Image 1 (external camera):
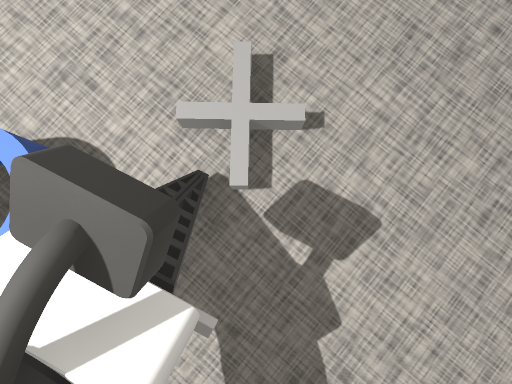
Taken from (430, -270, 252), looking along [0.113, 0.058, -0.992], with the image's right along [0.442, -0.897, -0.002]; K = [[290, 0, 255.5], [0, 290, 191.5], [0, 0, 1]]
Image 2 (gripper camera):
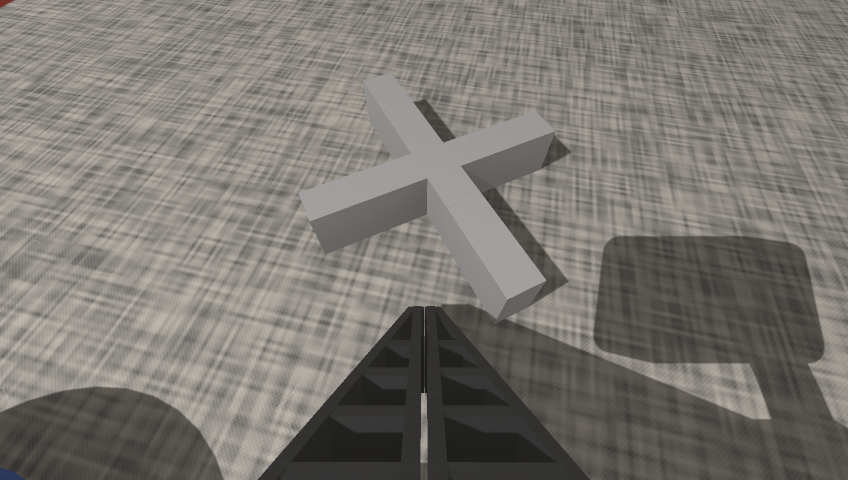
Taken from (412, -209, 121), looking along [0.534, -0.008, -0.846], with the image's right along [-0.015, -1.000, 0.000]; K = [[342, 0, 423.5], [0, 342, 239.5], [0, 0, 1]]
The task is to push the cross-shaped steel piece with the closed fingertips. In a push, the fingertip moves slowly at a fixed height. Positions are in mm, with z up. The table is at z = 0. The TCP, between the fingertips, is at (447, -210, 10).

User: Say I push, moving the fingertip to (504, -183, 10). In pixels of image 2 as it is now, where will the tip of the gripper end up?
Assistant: (356, 195)

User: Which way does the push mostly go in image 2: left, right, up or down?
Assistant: up

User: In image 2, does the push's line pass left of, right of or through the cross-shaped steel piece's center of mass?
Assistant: Left of it

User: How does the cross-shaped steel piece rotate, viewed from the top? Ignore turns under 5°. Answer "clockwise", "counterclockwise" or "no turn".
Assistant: clockwise
